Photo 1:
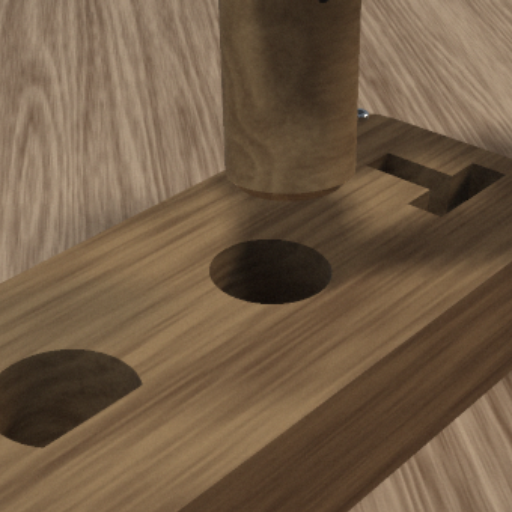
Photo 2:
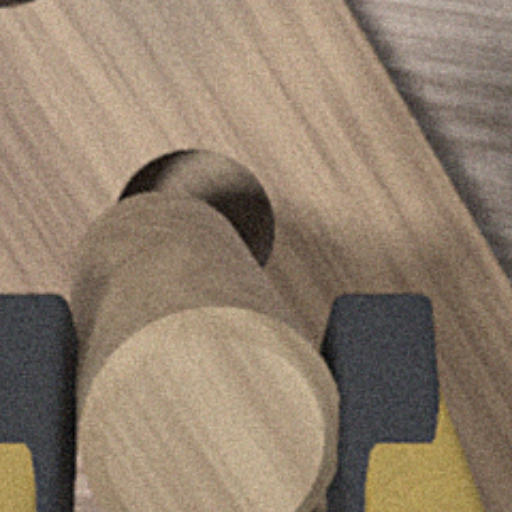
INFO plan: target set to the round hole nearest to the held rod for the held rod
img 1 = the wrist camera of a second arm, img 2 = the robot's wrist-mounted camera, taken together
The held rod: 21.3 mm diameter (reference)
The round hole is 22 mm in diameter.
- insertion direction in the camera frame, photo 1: [0.00, 0.76, 0.66]

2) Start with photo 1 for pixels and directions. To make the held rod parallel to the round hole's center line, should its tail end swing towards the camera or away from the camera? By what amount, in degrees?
towards, 6 degrees

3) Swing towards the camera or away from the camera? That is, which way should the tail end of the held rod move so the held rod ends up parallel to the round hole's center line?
towards
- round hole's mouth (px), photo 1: [270, 270]
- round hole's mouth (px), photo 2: [193, 229]
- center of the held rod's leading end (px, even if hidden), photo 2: [158, 276]

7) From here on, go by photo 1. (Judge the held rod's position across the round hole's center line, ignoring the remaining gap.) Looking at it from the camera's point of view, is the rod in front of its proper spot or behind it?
front

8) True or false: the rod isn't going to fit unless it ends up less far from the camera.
False

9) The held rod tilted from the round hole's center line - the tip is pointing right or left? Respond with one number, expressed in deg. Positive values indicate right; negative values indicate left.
2

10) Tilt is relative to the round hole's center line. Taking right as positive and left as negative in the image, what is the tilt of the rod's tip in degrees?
2°
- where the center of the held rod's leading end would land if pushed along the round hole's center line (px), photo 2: [163, 240]
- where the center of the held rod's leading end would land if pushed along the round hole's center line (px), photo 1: [285, 280]
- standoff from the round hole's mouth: 19.0 mm
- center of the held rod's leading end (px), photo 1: [290, 181]
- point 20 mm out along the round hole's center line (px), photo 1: [273, 166]
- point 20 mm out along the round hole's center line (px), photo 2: [192, 266]
